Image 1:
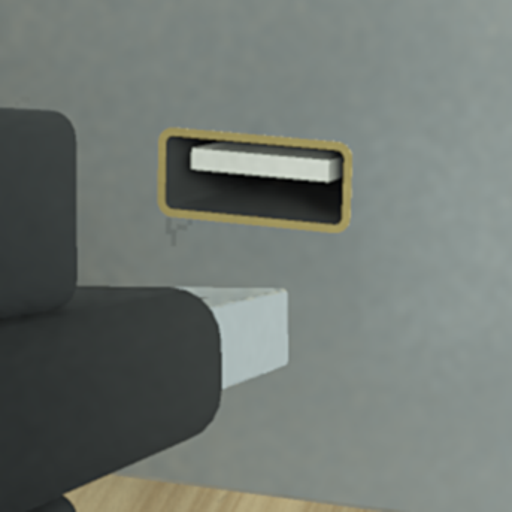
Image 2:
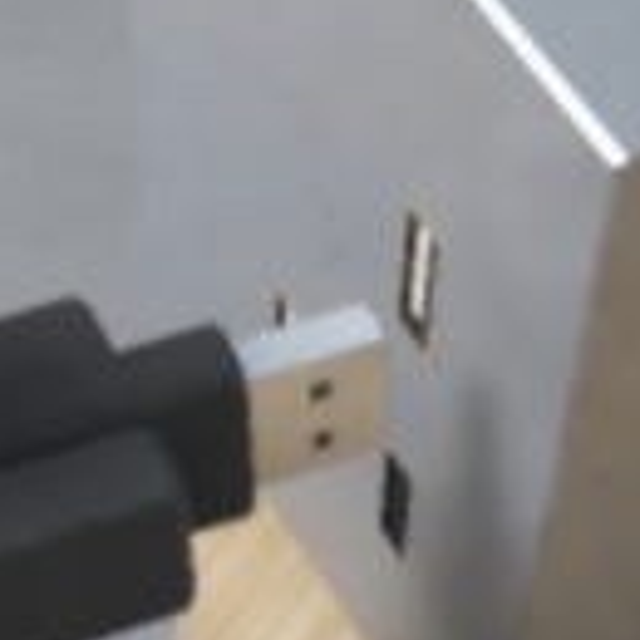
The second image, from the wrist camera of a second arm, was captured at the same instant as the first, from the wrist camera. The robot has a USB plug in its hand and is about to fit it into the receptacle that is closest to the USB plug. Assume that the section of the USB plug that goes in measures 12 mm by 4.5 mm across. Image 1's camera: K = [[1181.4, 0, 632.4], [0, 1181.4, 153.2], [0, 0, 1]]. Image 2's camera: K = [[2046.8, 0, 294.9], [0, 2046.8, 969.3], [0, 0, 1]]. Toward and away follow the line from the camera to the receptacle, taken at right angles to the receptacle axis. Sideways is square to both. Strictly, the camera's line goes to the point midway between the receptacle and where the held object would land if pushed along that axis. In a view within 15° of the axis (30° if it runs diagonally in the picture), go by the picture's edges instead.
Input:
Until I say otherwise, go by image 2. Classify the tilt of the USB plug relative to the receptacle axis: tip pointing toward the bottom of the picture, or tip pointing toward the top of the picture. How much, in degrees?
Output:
Down, 4°

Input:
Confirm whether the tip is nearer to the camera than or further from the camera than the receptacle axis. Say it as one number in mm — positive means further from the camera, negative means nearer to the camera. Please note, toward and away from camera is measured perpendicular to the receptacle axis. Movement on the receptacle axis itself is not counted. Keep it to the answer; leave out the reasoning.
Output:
-5.1

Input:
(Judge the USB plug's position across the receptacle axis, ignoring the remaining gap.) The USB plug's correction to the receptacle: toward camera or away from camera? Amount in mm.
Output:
Away from camera, 5.1 mm.

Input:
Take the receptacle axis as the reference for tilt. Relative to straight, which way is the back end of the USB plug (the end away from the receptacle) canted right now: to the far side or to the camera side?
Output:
Far side

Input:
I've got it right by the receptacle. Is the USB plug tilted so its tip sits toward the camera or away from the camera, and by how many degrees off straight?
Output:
Tip toward the camera, 5°

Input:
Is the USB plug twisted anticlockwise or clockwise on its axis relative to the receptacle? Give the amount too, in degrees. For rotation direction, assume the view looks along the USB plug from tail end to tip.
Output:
Anticlockwise, 5°

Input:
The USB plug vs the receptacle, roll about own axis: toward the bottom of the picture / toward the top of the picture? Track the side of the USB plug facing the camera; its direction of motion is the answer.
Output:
Up

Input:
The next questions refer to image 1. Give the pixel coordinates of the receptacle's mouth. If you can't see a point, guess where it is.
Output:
[253, 179]

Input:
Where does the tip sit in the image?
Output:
[194, 324]

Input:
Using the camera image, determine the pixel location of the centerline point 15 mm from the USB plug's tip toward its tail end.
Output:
[23, 370]

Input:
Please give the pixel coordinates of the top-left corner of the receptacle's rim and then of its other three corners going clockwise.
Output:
[166, 134], [345, 150], [342, 225], [164, 208]

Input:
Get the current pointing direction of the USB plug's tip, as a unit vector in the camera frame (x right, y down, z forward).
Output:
[0.17, 0.00, 0.99]

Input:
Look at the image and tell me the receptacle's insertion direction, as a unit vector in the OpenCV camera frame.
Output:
[0.16, -0.11, 0.98]

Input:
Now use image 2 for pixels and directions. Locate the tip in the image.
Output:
[376, 376]

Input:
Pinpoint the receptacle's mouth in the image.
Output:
[417, 283]

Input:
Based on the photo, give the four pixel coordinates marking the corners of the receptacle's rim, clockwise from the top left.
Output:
[407, 206], [439, 247], [426, 356], [397, 317]

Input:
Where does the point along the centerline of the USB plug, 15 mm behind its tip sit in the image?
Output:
[202, 431]

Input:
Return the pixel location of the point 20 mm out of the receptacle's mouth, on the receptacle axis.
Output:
[204, 370]

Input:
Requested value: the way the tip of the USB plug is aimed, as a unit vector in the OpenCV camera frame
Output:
[0.93, -0.34, 0.16]

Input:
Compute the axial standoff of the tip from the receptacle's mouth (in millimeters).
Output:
8.3 mm

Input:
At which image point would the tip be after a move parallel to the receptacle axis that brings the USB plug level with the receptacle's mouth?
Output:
[464, 339]

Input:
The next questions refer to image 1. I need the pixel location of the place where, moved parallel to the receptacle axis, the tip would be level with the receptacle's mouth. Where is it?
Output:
[260, 292]
